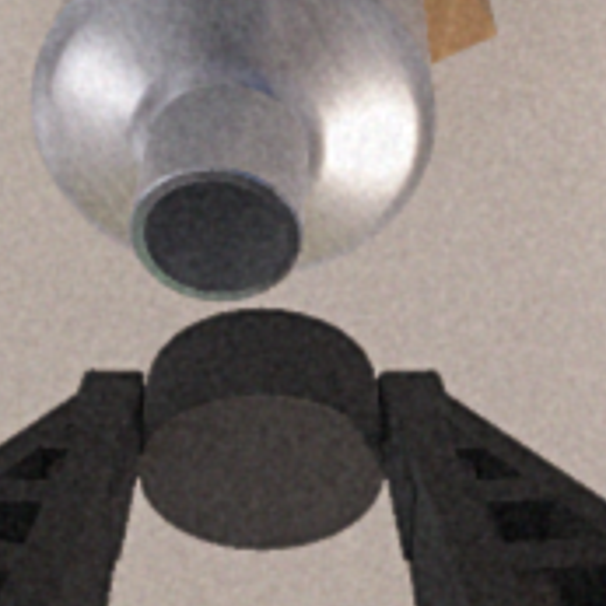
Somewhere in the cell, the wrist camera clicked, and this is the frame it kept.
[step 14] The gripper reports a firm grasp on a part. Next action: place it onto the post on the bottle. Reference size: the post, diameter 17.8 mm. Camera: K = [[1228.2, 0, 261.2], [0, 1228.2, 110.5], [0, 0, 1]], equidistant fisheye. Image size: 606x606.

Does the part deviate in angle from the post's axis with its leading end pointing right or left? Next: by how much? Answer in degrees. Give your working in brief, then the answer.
Leading end at (261, 389)
10 mm back along its center line: (261, 468)
If it were straight, that would be at (255, 468)
The difference has a component of 6.2 px right
At about 10.99 px/mm, that's 6.2 / 10.99 = 0.6 mm
Its tail end leans asin(0.6 / 10) = 3° that way, so its leading end points left
=> left, 3°
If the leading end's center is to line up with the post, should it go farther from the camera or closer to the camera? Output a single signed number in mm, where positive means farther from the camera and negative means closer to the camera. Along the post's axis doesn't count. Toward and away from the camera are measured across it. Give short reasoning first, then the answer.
Leading end at (261, 389), post at (215, 239)
Gap along the axis ≈ 12.6 mm
Pushed straight on, it lands at (268, 303)
Its miss has a component of 58.1 px farther from the camera
Scale that way ≈ 7.34 px/mm
Offset = 58.1 / 7.34 = 7.9 mm
=> -7.9
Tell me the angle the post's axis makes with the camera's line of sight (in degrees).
40°
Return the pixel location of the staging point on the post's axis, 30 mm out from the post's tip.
(184, 468)
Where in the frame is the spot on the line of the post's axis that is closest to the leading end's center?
(203, 324)
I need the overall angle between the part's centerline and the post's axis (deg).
3°
